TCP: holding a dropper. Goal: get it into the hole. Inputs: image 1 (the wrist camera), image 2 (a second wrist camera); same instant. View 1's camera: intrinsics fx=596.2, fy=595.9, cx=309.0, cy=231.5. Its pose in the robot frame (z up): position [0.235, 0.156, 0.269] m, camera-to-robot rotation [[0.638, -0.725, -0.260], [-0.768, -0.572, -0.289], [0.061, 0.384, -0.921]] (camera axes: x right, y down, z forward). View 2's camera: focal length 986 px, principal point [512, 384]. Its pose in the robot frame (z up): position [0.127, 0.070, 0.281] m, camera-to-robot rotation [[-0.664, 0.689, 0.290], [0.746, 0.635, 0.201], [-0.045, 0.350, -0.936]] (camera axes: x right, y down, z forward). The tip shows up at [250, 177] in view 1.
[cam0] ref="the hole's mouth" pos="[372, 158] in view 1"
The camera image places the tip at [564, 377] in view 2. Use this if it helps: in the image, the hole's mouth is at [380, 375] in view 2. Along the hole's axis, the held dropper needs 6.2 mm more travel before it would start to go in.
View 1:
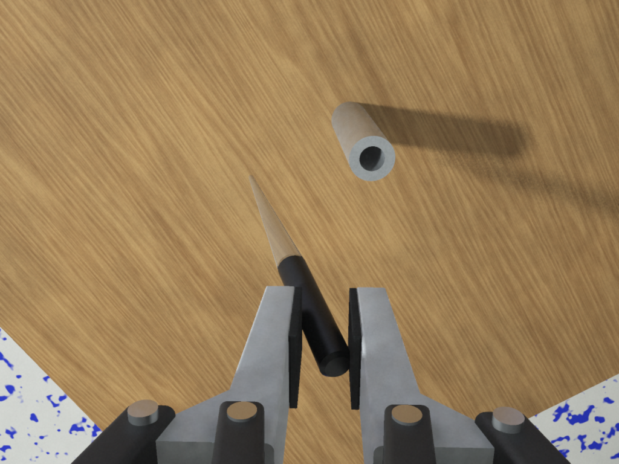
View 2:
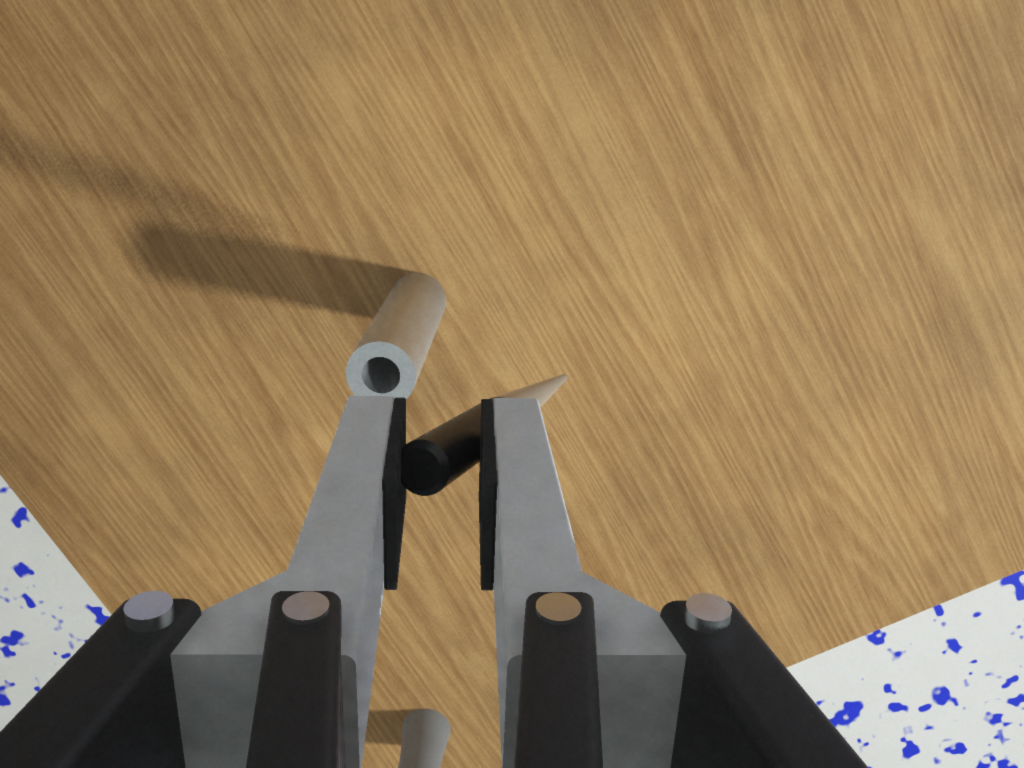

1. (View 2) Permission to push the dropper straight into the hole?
Not yet. Swing the dropper's tail end 15° to the right and 8° further from the camera, pivoting on its tip. Shift the dropper 41.1 mm to the left and 12.7 mm further from the camera. Then push it straight in.
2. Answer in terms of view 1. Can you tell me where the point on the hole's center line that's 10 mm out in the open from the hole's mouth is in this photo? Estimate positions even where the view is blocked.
[376, 166]
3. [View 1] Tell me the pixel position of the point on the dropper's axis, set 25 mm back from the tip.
[267, 214]
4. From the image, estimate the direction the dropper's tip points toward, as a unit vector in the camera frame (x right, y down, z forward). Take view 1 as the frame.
[-0.29, -0.54, 0.79]
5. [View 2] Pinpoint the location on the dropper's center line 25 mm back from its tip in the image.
[537, 394]
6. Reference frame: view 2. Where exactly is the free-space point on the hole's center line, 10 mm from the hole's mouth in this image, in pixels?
[373, 390]
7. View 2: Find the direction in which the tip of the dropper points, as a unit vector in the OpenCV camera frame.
[0.27, -0.15, 0.95]
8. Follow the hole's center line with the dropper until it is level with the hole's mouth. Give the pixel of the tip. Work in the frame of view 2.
[564, 367]
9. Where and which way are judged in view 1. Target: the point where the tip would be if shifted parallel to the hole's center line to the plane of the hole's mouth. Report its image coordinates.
[251, 171]
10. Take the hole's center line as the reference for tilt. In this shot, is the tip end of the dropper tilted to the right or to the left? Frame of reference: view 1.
It's tilted to the left.
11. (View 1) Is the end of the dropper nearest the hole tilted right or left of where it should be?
left
